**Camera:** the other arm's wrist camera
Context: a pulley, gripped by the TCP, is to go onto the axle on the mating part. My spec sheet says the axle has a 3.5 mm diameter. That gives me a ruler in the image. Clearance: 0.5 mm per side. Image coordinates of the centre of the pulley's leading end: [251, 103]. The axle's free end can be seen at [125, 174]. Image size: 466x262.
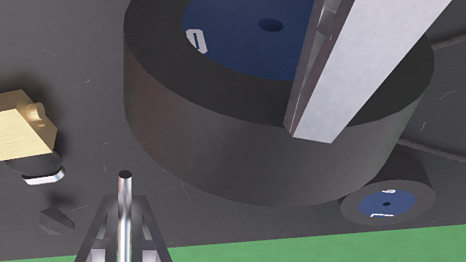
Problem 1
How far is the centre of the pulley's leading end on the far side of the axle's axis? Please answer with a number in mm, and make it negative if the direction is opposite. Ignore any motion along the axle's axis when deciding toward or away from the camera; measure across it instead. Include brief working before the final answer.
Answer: Leading end at [251, 103], axle at [125, 174]
Gap along the axis ≈ 27.6 mm
Pushed straight on, it lands at [233, 206]
Its miss has a component of 20.1 px nearer to the camera
Scale that way ≈ 2.72 px/mm
Offset = 20.1 / 2.72 = 7.4 mm
So: -7.4

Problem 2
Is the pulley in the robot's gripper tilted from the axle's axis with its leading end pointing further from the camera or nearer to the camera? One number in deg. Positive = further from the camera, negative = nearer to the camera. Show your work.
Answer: Leading end at [251, 103]
10 mm back along its center line: [261, 64]
If it were straight, that would be at [259, 58]
The difference has a component of 4.5 px nearer to the camera
At about 2.32 px/mm, that's 4.5 / 2.32 = 1.9 mm
Its rear end leans asin(1.9 / 10) = 11° that way, so its leading end points further from the camera
So: 11
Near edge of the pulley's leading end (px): [257, 208]
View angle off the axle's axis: 51°
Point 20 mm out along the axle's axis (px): [126, 106]
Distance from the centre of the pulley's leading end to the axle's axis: 27.5 mm
